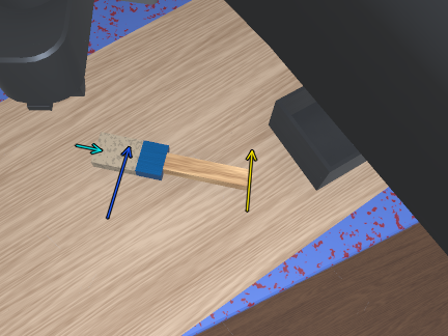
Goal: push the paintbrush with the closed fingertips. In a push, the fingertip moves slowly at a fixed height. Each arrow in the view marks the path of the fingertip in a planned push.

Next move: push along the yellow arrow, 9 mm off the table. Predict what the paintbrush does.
It slides, and turns counterclockwise by about 20° (seen from above).
